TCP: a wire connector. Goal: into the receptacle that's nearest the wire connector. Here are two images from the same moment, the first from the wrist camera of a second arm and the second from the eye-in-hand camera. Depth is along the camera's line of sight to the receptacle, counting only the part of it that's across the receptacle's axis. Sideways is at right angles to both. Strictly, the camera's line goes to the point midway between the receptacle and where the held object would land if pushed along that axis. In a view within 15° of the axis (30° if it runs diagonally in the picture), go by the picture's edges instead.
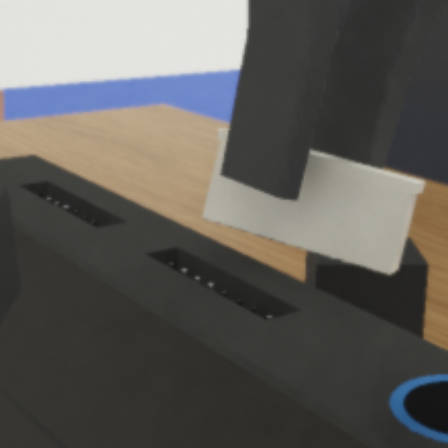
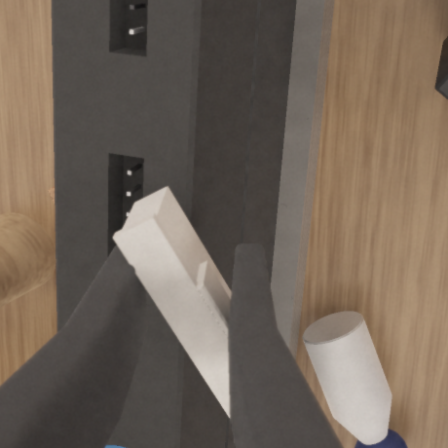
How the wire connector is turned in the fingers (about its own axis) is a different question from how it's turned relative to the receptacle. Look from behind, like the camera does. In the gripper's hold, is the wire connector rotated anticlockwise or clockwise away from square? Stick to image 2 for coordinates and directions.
It's rotated anticlockwise by 27 degrees.
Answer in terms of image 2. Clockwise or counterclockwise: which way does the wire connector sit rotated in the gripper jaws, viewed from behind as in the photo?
Counterclockwise
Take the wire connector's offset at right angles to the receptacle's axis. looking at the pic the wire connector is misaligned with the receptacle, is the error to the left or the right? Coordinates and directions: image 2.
to the right
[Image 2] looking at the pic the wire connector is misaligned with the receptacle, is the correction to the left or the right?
to the left
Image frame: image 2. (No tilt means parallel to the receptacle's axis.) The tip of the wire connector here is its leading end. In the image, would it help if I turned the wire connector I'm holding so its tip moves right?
Yes
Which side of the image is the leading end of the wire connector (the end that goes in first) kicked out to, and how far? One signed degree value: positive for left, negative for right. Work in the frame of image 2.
12°
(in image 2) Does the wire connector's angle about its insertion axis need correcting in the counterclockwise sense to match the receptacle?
No.
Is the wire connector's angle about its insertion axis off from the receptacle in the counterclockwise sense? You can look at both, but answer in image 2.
Yes.
